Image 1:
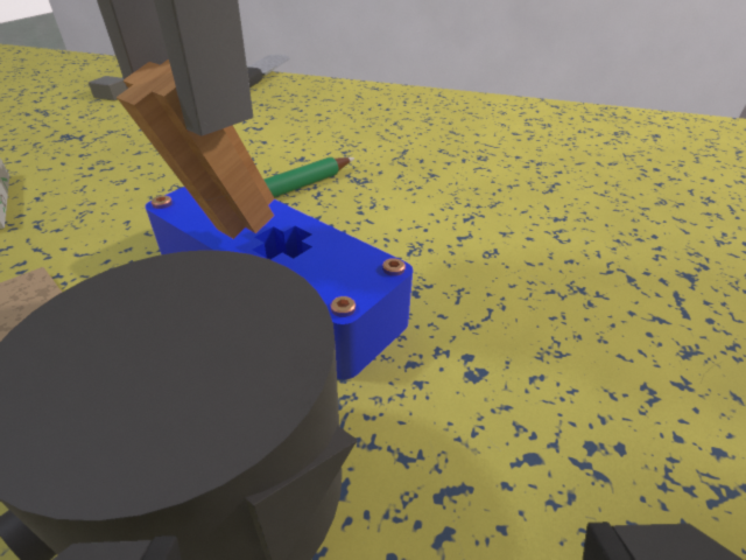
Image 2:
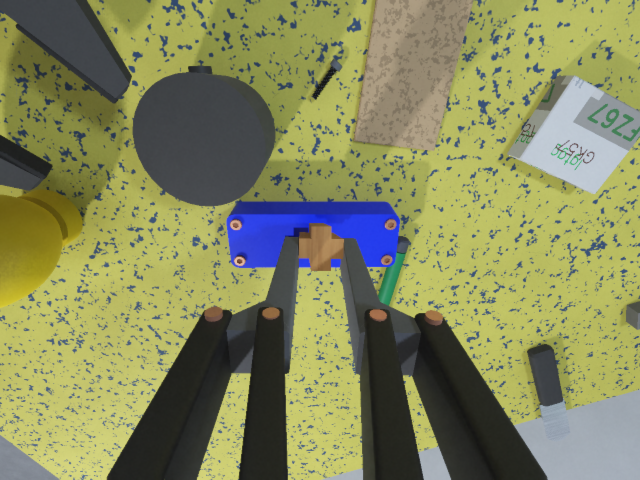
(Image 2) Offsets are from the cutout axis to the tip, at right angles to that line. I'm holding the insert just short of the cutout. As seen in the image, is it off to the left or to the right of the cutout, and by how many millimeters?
To the right, 8.4 mm
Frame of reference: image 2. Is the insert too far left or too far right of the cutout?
right
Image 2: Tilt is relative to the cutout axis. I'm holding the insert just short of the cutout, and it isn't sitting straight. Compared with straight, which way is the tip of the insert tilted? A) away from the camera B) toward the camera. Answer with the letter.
A
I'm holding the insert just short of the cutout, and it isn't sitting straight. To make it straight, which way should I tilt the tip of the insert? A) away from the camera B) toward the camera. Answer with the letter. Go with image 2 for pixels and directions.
B
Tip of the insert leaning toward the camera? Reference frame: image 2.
No
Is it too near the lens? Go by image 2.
Yes
